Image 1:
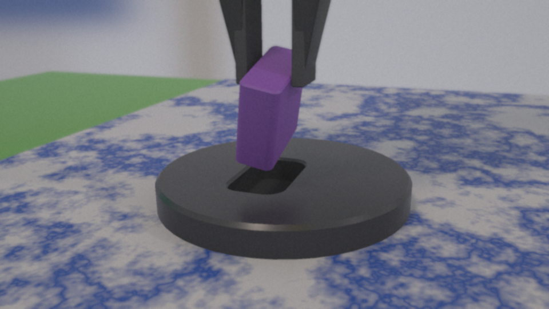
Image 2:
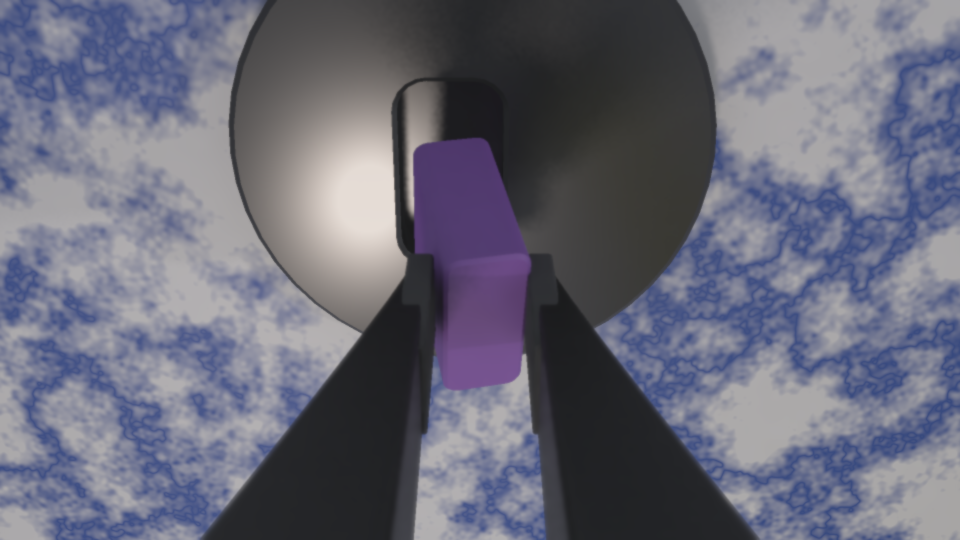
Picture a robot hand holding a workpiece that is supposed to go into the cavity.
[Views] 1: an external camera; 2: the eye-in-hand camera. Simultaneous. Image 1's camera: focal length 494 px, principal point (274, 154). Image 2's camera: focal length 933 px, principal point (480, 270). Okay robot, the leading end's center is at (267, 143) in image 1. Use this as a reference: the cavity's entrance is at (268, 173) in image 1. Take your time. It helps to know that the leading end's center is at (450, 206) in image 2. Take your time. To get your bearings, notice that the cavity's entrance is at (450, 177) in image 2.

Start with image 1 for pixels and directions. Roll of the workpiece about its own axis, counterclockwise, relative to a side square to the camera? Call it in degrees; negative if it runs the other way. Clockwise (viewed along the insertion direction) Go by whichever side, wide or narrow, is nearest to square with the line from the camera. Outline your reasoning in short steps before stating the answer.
Across its leading end, its midline runs from (251, 138) to (283, 148)
Square to the camera, that would run from (250, 141) to (284, 145)
So it's rolled about 17° clockwise
So: -17
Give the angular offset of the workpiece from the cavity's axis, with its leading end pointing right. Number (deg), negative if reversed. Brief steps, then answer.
Leading end at (267, 143)
30 mm back along its center line: (273, 82)
If it were straight, that would be at (266, 73)
The difference has a component of 7.0 px right
At about 2.5 px/mm, that's 7.0 / 2.5 = 2.8 mm
Its tail end leans asin(2.8 / 30) = 5° that way, so its leading end points left
So: -5
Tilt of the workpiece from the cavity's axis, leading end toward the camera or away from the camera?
Away
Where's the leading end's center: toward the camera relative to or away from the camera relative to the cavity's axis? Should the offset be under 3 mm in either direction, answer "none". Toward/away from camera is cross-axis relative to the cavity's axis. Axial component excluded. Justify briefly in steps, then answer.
Image 1: leading end at (267, 143), cavity at (268, 173)
Image 2: leading end at (450, 206), cavity at (450, 177)
Let g be the gap along the axis, d the offset away from image 1's camera, and s the offset to the right in image 1
s ≈ -0.3 mm
In image 1 it looks 12.8 mm out along the axis: 0.94 g + 0.34 d = 12.8
In image 2 it looks 6.3 mm out along the axis: 0.37 g - 0.84 d - 0.39 s = 6.3
Solving: g = 14.0 mm, d = -1.2 mm
So: none
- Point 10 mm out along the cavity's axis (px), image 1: (268, 151)
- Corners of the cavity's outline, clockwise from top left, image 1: (221, 188), (261, 155), (308, 160), (277, 195)
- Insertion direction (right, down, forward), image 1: [0.01, 0.95, 0.31]
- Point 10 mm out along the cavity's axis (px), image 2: (449, 193)
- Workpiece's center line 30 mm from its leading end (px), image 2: (478, 303)
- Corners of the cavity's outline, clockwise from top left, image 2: (395, 82), (504, 83), (501, 263), (402, 262)
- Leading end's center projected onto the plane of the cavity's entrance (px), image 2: (451, 182)
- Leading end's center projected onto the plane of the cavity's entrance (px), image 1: (267, 174)
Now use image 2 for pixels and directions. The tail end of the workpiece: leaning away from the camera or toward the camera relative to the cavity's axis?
Away
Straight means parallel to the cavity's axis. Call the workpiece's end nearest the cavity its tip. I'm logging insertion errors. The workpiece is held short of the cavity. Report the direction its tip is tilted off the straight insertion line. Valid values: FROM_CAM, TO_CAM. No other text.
TO_CAM
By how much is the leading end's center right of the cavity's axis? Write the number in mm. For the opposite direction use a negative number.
0.3
